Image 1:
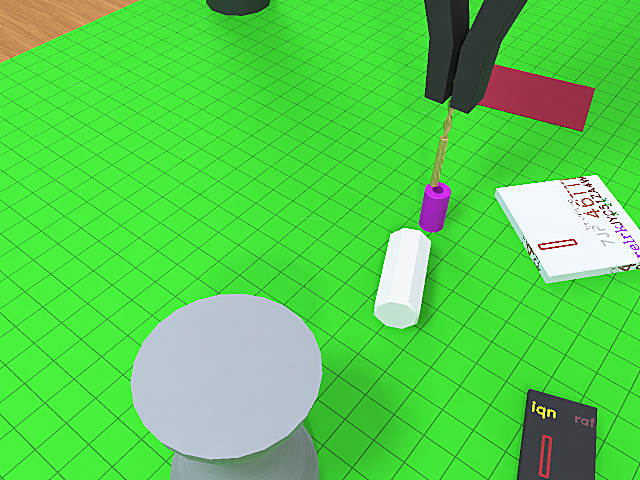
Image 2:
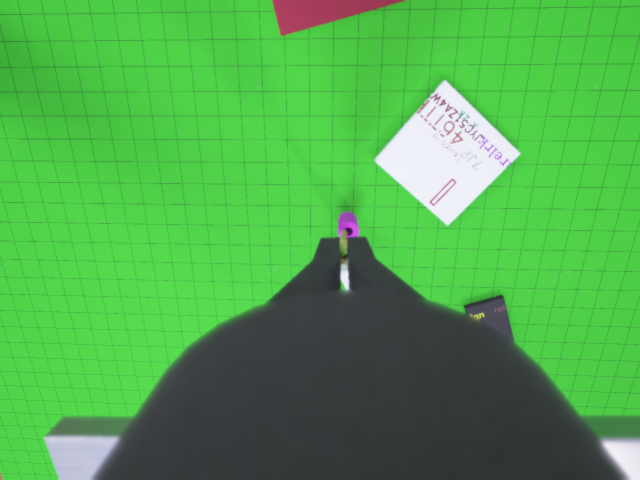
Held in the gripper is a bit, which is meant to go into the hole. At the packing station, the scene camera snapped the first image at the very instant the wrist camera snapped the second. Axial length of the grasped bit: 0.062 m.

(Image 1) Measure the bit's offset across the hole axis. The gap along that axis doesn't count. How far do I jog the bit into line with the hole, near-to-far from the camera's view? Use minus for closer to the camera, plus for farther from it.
-1.0 mm
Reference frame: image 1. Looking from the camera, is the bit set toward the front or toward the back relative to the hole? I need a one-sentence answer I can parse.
It is set toward the back.
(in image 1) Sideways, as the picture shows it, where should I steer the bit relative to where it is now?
Further right
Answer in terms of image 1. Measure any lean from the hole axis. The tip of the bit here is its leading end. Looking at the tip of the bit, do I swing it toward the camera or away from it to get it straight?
Away
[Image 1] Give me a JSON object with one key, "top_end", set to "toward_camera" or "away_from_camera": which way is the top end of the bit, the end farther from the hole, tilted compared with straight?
{"top_end": "away_from_camera"}
